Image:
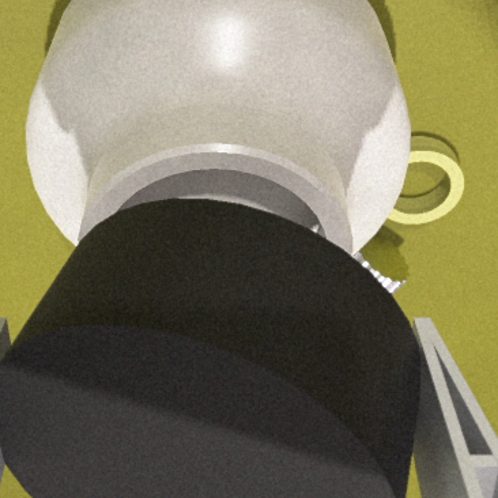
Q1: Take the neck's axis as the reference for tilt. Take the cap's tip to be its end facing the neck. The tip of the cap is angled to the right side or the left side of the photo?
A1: It is angled to the right side.
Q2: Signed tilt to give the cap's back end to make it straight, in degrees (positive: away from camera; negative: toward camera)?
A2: -2°
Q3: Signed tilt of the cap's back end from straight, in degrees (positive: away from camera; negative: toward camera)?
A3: +2°
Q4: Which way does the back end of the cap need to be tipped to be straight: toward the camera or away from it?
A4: The back end needs to be tipped toward the camera.
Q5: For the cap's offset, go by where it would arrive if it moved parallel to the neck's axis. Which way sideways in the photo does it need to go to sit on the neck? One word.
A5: left
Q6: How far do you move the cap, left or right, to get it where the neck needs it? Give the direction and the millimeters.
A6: 4 mm left
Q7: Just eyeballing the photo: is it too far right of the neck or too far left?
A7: It's too far right.
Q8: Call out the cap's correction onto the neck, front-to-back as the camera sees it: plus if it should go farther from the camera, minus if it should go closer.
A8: +11 mm
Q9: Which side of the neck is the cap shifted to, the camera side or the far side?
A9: The camera side, 11 mm.
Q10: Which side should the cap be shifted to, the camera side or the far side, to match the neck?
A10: The far side, 11 mm.
